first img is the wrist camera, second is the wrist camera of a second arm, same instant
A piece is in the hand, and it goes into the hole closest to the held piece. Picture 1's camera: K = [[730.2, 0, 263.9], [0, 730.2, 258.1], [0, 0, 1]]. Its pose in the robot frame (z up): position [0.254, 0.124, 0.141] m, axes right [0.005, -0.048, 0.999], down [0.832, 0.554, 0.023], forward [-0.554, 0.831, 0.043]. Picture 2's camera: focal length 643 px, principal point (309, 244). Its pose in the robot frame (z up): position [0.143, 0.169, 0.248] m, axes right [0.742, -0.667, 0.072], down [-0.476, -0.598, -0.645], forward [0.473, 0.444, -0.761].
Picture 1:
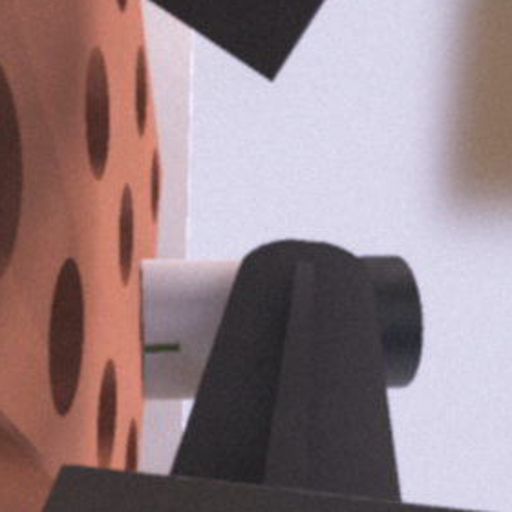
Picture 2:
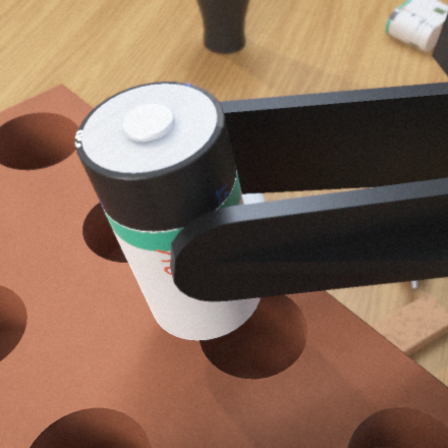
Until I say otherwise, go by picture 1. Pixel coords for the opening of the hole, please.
(68, 336)

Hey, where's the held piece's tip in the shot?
(140, 330)

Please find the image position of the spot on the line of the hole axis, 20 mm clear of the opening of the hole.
(188, 338)

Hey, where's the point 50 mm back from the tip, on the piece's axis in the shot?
(398, 320)

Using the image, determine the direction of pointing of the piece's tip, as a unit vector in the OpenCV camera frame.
[-0.98, 0.02, -0.18]

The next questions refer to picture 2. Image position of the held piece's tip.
(206, 293)

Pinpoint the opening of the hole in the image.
(253, 330)

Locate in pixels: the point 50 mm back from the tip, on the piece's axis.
(149, 125)

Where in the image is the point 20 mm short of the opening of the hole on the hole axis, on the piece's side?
(254, 280)

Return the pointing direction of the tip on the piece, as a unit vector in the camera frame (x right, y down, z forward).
[0.08, 0.64, 0.77]

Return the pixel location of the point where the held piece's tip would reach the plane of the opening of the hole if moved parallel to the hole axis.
(208, 318)

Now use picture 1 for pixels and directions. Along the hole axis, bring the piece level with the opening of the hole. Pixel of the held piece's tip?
(82, 329)

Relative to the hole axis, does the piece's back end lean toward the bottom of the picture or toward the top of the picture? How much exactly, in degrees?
Up, 3.3°

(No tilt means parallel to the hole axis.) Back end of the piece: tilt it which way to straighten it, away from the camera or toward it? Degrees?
Toward the camera, 7.8°

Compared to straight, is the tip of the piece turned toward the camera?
Yes

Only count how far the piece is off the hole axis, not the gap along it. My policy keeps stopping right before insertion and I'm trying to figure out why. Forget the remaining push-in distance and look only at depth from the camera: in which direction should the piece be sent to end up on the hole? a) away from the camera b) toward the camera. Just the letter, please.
b

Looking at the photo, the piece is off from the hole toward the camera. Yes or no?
No

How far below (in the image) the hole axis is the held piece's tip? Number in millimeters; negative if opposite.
-1.2

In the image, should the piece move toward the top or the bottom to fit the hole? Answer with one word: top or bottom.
bottom

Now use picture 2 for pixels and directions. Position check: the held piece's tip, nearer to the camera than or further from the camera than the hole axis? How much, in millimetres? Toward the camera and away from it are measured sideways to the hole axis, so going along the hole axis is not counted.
Further, 4.1 mm
